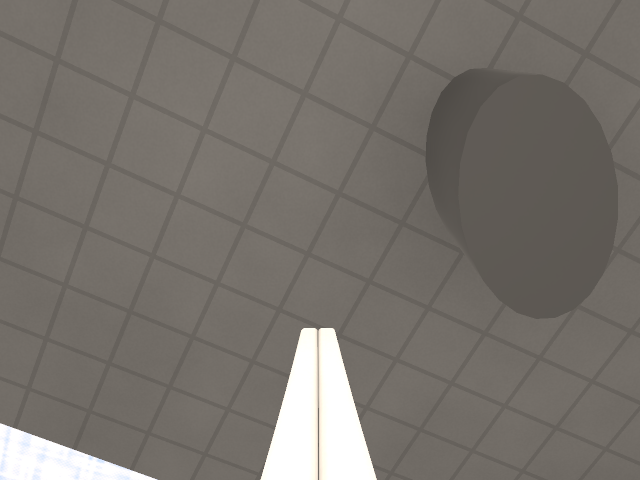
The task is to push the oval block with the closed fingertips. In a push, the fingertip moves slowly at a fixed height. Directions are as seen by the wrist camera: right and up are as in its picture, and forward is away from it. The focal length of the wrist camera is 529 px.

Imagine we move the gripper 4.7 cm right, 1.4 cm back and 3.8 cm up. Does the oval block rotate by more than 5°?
No.
